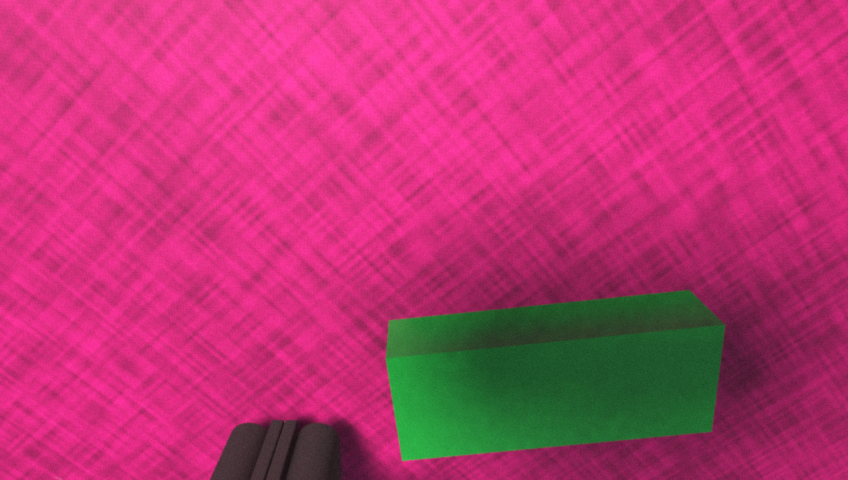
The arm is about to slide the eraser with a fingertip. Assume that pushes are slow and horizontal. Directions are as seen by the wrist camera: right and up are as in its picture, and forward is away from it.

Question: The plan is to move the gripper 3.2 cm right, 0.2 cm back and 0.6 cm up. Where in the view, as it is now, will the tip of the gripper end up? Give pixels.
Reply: (452, 431)

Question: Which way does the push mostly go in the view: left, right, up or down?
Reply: right

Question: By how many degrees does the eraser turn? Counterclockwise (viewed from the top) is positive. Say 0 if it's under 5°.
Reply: 7

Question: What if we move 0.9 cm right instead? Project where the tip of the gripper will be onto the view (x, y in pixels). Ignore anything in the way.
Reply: (334, 459)
